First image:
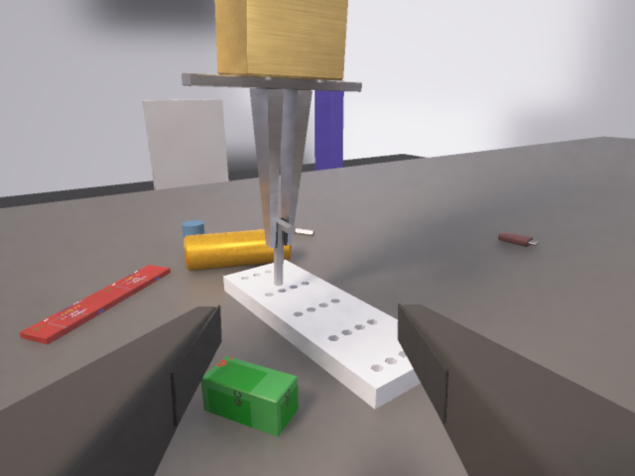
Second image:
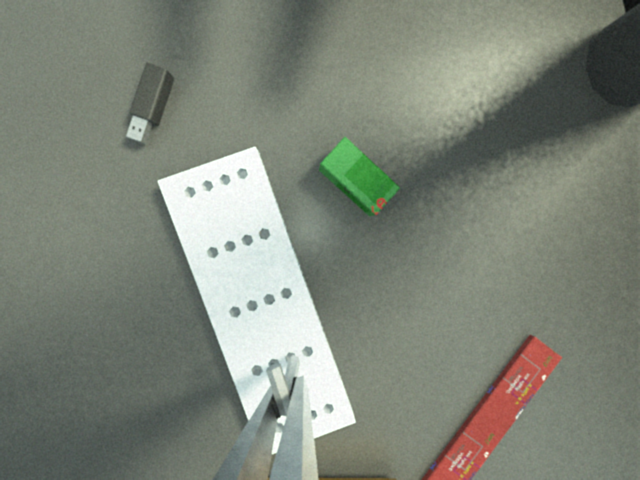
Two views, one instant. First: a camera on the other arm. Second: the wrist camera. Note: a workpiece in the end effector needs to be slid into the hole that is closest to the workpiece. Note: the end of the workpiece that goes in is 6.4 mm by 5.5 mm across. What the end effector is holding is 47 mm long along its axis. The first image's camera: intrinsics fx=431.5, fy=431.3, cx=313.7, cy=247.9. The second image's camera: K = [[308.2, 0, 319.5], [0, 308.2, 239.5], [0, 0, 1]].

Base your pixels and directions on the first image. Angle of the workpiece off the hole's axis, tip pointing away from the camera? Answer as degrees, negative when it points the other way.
1
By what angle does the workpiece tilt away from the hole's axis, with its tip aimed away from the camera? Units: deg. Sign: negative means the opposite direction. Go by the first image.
1
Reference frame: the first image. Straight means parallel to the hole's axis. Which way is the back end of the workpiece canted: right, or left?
It's canted right.
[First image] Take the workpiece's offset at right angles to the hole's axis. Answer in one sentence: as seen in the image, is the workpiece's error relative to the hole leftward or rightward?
Its error is leftward.
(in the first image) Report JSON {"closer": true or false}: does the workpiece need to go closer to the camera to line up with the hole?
{"closer": false}
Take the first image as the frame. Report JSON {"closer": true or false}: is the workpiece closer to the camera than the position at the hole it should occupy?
{"closer": true}
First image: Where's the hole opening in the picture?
[281, 290]
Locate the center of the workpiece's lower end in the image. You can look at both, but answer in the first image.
[278, 284]
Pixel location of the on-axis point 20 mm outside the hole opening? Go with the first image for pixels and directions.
[280, 263]
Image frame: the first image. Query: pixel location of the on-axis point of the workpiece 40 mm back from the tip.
[279, 228]
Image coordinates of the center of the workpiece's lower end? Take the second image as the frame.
[294, 360]
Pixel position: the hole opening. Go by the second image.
[290, 357]
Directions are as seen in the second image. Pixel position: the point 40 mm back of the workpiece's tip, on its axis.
[286, 399]
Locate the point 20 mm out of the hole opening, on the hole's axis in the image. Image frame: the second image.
[288, 374]
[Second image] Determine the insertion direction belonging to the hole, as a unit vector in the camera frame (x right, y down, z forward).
[-0.04, -0.03, 1.00]
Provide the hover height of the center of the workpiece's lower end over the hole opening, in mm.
5.3 mm
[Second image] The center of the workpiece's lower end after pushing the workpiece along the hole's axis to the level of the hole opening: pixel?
[294, 356]
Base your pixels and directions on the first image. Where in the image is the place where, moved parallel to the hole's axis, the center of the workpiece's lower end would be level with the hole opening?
[278, 291]
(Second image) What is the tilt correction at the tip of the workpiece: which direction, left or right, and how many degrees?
Left, 3°
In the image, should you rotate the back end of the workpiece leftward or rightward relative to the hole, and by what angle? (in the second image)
Rightward, 3°
